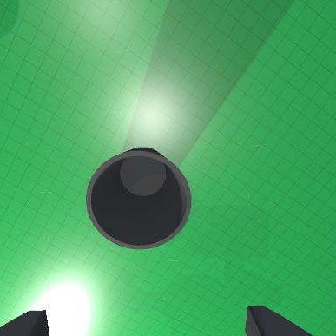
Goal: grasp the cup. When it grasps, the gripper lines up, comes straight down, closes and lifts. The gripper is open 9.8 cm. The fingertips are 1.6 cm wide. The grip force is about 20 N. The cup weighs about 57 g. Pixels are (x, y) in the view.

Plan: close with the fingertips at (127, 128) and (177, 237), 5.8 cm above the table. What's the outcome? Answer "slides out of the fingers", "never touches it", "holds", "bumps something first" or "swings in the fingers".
holds
